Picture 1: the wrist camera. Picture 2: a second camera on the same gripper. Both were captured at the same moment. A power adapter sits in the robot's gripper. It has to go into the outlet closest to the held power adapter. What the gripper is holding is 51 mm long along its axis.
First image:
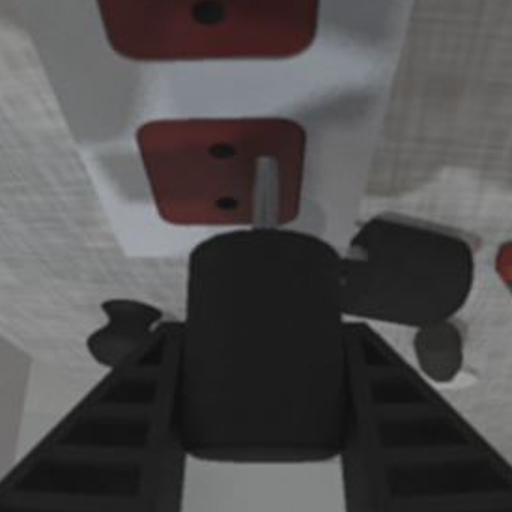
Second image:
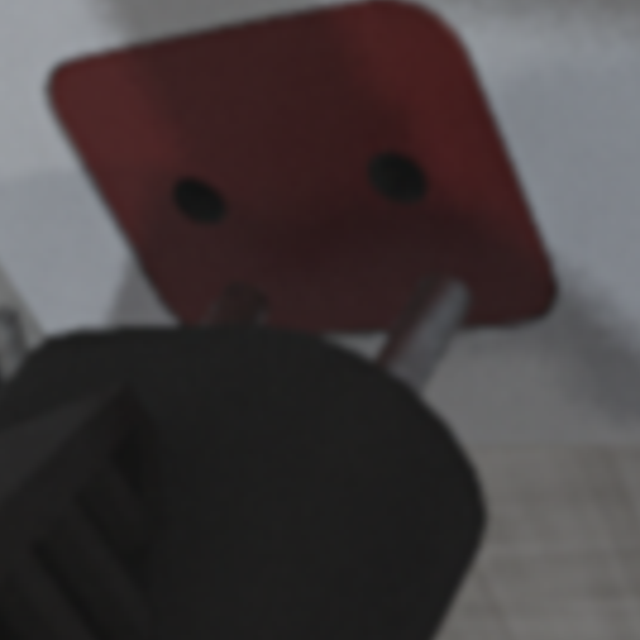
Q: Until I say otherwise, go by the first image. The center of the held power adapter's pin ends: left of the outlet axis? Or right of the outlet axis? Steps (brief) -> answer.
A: Tip at x=264, y=186, outlet at x=224, y=179
Gap along the axis ≈ 3.6 mm
Pushed straight in, it lands at x=264, y=171
Its miss has a component of 40.2 px right
Scale that way ≈ 5.01 px/mm
Offset = 40.2 / 5.01 = 8.0 mm
Answer: Right
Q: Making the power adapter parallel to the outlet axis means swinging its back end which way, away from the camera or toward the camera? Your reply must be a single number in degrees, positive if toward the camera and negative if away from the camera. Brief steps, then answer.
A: If it were straight, the power adapter would be seen about 57° from end-on
It's seen about 60° from end-on
Its back end leans 60 - 57 = 3° away from the camera, so its tip points toward the camera
Answer: 3
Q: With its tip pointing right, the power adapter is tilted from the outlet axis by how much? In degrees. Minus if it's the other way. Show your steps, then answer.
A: Tip at x=264, y=186
50 mm back along its center line: x=263, y=449
If it were straight, that would be at x=265, y=447
The difference has a component of 1.5 px left
At about 5.99 px/mm, that's 1.5 / 5.99 = 0.3 mm
Its back end leans asin(0.3 / 50) = 0° that way
Answer: 0
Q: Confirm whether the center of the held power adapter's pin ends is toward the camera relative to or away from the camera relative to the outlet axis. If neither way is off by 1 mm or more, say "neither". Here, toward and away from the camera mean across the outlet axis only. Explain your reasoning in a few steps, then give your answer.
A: The first image: tip at x=264, y=186, outlet at x=224, y=179
The second image: tip at x=344, y=293, outlet at x=294, y=189
Let g be the gap along the axis, d the offset away from the first image's camera, and s the offset to the right in the first image
s ≈ 8.0 mm
In the first image it looks 1.2 mm out along the axis: 0.83 g + 0.56 d - 0.02 s = 1.2
In the second image it looks 7.9 mm across the axis (right is positive): -0.68 d + 0.73 s = 7.9
Solving: g = 3.7 mm, d = -3.0 mm
Answer: Toward
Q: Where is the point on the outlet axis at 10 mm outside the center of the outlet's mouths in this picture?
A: x=223, y=221
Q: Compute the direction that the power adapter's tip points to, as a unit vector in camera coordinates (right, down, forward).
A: [0.01, -0.96, 0.30]
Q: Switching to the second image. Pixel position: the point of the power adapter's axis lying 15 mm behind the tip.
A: x=262, y=421
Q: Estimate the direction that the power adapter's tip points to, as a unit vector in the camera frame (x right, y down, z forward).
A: [0.49, -0.72, 0.49]
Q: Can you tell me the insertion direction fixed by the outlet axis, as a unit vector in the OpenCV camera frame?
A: [0.44, -0.73, 0.52]
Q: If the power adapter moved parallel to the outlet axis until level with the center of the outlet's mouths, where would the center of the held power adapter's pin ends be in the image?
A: x=360, y=265
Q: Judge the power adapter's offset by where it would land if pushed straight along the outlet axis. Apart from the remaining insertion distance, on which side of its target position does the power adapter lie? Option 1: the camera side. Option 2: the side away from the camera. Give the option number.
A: 2
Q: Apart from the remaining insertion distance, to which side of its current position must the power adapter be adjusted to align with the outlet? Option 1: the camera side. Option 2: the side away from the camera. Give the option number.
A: 1
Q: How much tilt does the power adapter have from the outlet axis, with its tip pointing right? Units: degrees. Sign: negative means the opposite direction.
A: 3
